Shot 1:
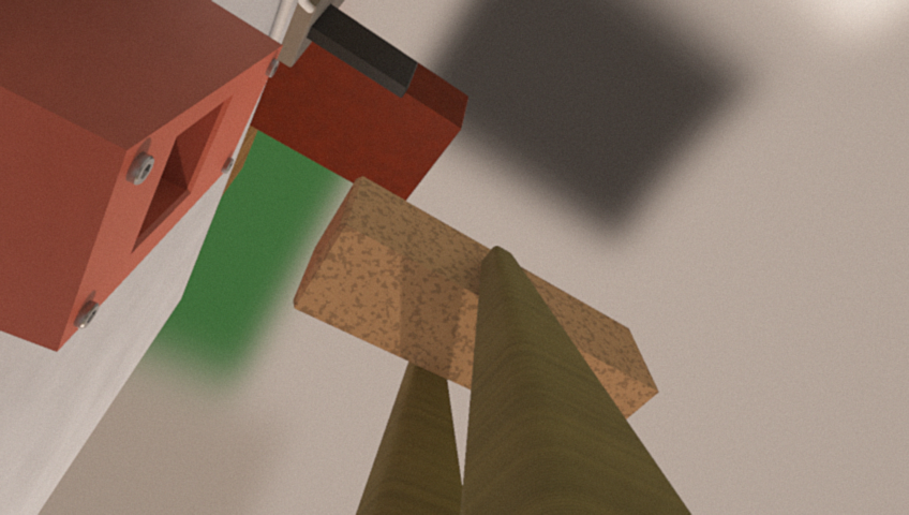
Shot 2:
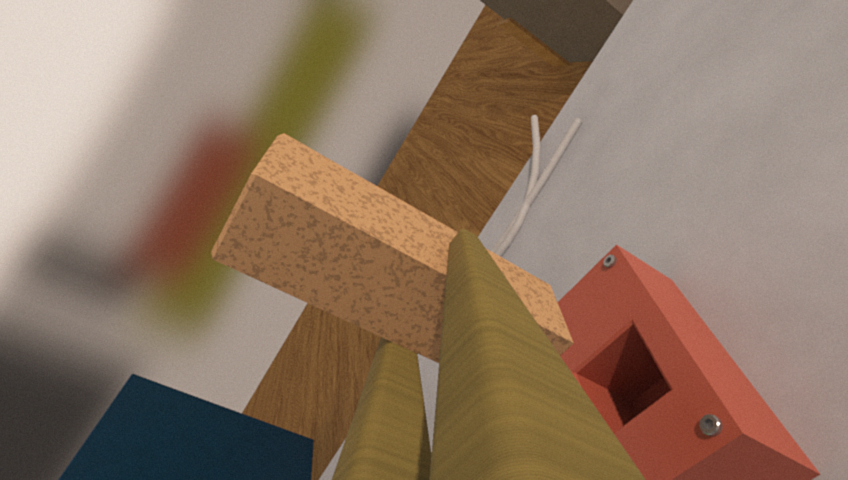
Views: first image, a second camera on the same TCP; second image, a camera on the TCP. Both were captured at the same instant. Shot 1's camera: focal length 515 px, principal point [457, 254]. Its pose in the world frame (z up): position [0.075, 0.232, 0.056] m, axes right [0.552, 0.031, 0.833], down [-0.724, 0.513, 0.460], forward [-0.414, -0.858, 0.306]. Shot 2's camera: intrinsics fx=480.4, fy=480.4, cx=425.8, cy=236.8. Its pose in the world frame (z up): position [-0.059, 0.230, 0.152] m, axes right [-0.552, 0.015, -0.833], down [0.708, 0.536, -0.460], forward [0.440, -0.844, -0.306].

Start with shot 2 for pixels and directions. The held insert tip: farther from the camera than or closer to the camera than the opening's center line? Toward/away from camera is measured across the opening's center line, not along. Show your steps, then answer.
Shot 2: tip at [535, 340], opening at [616, 379]
Shot 1: tip at [325, 237], opening at [184, 169]
Let g be the gap along the axis, d the offset away from shot 2's camera, and s the offset downward in shot 2
s ≈ 0.8 mm
In shot 2 it looks 24.5 mm out along the axis: 0.72 g + 0.69 d = 24.5
In shot 1 it looks -1.1 mm across the axis (down is positive): -0.9 d - 0.44 s = -1.1
Solving: g = 33.2 mm, d = 0.8 mm
=> Farther

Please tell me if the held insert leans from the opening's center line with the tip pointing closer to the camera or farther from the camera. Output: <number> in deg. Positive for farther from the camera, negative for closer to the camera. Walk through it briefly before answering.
If it were straight, the held insert would be seen about 55° from end-on
It's seen about 55° from end-on
Its tail end leans 55 - 55 = 0°
=> 0

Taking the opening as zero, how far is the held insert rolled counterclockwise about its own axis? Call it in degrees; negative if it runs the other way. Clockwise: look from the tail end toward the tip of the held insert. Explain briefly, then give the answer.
Across its tip, its midline runs from [511, 364] to [561, 315]
Matched to the opening, that would run from [511, 364] to [561, 315]
So it's rolled about 0°
=> 0
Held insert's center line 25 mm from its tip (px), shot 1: [415, 283]
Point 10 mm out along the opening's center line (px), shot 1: [229, 192]
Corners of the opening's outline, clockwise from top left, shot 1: [177, 139], [230, 98], [190, 192], [133, 249]
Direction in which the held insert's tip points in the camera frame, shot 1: [-0.83, -0.46, -0.31]
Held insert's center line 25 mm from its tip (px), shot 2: [469, 306]
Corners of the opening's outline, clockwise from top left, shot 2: [574, 372], [631, 322], [668, 388], [599, 440]
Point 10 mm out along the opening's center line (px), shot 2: [593, 368]
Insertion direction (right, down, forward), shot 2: [0.83, 0.46, 0.31]
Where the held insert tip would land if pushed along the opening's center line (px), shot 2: [613, 380]
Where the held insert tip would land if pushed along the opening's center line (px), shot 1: [187, 165]

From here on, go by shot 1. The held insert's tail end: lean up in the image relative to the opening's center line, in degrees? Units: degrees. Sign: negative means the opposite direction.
0
